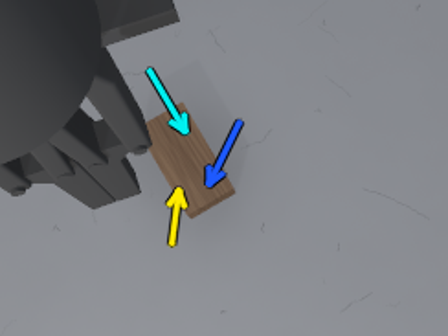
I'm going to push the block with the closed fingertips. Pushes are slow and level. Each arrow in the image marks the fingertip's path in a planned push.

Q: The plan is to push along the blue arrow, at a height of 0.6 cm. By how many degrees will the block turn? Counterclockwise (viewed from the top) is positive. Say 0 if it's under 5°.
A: -32
